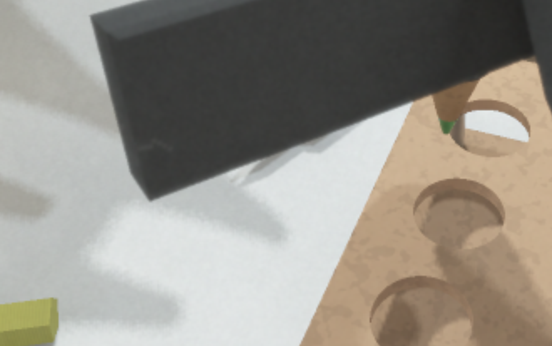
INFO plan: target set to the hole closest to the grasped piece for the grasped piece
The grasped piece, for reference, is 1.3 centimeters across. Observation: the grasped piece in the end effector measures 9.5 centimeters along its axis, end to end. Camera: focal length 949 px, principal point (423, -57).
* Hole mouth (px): (459, 212)
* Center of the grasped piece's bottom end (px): (445, 131)
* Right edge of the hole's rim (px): (505, 216)
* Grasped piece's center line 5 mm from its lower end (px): (448, 109)
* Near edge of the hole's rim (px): (457, 249)
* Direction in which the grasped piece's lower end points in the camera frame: [-0.08, 0.86, 0.51]
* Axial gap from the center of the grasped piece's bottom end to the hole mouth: 12.4 mm
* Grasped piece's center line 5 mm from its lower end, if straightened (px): (447, 110)
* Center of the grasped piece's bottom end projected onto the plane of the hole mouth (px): (442, 182)

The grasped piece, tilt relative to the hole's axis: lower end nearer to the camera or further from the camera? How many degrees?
Nearer, 2°

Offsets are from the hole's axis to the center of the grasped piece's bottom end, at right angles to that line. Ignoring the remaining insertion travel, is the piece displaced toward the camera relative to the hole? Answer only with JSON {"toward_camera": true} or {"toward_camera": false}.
{"toward_camera": false}

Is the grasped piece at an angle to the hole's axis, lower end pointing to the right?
No
